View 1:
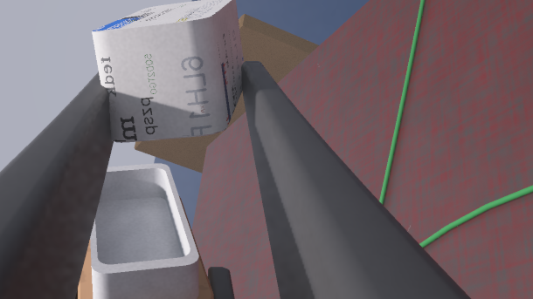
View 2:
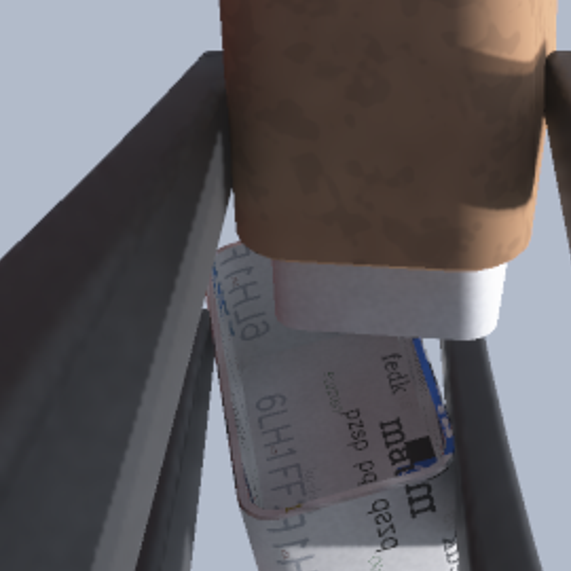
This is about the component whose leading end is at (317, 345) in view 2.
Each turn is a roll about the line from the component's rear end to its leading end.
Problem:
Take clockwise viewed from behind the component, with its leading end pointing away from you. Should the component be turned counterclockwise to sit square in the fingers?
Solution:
yes

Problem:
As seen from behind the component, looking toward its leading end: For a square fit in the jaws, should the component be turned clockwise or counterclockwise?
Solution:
counterclockwise

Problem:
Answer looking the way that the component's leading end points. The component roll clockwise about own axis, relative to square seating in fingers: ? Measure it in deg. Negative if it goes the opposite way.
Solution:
10
